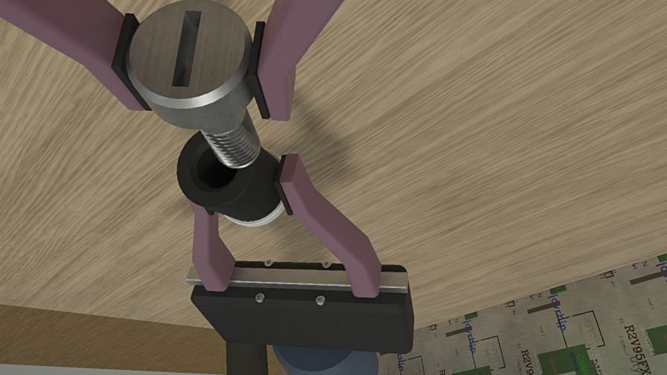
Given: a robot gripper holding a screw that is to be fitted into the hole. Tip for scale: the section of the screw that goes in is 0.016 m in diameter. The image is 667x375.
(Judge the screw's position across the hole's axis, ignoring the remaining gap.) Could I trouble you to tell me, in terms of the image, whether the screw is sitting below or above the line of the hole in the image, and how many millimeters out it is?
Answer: Above, 1.9 mm
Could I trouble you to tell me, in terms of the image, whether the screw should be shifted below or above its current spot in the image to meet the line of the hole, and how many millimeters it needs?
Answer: Below, 1.9 mm
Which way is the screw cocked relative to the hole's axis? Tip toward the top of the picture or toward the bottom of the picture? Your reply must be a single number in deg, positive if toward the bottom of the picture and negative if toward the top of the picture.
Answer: 6
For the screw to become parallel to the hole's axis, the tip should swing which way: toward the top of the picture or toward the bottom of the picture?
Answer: up
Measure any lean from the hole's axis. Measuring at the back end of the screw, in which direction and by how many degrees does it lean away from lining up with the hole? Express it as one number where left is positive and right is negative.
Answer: -12°
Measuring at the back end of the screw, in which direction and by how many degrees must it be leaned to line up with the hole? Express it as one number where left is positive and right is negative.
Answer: +12°
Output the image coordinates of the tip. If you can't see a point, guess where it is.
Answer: [238, 148]
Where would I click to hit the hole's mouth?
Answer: [214, 165]
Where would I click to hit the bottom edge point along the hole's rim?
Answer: [213, 187]
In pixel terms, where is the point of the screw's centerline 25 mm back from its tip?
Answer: [221, 115]
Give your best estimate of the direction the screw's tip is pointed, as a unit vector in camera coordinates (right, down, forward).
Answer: [0.03, 0.32, 0.95]
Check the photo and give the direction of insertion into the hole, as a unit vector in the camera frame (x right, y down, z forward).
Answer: [0.24, 0.22, 0.95]
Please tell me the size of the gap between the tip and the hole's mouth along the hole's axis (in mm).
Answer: 11.7 mm
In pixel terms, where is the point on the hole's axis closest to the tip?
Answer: [199, 156]
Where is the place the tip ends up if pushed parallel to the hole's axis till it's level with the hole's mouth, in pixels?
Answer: [251, 157]
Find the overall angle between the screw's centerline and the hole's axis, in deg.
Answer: 14 degrees
